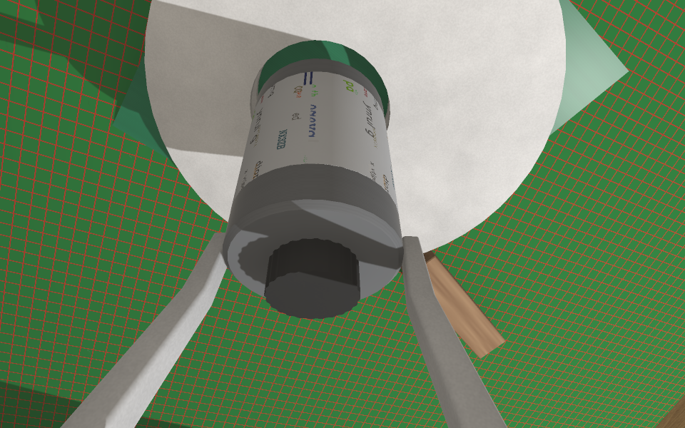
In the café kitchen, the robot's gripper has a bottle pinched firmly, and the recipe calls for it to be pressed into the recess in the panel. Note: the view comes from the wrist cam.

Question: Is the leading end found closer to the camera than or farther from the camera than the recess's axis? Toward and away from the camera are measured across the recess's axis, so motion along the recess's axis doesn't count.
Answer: closer
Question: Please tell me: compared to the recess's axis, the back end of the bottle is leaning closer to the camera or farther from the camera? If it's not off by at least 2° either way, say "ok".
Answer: farther
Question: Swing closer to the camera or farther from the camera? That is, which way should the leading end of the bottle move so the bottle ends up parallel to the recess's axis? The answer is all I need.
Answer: farther
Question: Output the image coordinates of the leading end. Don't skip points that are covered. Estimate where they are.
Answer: (319, 117)
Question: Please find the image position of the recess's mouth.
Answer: (319, 114)
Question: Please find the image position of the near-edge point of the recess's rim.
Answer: (336, 42)
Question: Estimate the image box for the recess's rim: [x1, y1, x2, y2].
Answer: [250, 40, 389, 175]
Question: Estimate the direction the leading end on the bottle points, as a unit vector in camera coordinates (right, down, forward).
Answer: [-0.01, -0.75, 0.66]
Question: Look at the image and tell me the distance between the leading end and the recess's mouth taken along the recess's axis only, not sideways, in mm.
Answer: 6 mm
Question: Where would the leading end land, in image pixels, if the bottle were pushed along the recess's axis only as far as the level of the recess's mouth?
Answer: (321, 112)
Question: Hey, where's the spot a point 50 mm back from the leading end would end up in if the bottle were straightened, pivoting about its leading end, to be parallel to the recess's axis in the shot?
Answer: (308, 168)
